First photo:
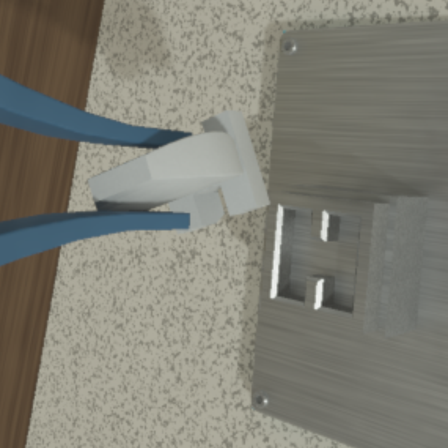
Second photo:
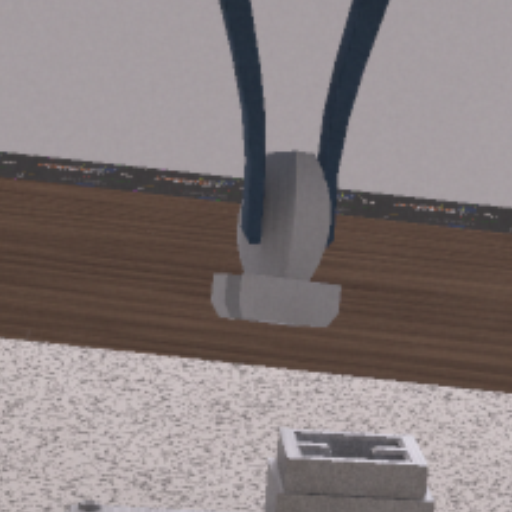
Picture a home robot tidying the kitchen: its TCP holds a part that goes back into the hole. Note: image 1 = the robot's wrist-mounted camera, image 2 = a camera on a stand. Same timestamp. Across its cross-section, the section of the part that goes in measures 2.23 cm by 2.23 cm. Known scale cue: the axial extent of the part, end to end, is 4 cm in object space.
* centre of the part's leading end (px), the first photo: (224, 172)
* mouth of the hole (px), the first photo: (314, 259)
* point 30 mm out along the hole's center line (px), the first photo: (242, 266)
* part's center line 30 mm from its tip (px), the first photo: (149, 177)
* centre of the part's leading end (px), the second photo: (272, 322)
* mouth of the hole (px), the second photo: (351, 446)
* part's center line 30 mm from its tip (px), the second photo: (286, 194)
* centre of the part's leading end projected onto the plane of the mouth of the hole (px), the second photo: (263, 448)
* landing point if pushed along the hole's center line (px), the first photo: (297, 175)
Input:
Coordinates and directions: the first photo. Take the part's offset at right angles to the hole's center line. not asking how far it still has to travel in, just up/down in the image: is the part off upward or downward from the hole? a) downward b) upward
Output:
b
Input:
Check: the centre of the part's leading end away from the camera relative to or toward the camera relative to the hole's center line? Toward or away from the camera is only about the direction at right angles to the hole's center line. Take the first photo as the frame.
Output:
away
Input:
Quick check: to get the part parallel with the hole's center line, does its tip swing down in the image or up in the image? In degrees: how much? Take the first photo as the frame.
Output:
down, 4.4°
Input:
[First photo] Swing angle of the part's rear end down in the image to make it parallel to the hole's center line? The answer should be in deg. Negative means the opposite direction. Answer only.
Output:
-4.4
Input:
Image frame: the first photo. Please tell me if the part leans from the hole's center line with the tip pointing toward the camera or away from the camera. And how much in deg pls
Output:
away, 10.4°
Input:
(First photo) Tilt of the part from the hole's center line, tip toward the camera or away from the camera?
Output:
away
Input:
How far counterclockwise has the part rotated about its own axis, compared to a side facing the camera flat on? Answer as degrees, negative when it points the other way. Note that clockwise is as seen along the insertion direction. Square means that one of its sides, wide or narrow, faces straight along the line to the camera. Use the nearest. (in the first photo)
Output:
15.2
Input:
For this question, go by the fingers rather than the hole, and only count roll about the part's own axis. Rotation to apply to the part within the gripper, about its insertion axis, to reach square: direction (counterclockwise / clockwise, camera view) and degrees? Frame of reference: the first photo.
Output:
clockwise, 19.3°
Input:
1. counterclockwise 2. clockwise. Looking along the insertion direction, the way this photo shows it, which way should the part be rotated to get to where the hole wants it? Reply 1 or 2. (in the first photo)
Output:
2
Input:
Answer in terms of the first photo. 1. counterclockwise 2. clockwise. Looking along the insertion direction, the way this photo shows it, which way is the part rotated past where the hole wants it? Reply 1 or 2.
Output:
1
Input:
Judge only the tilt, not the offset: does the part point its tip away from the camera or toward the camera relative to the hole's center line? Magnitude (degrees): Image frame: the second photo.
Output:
toward, 11.1°
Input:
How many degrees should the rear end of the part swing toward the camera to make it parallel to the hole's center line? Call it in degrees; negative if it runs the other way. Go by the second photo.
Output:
11.1
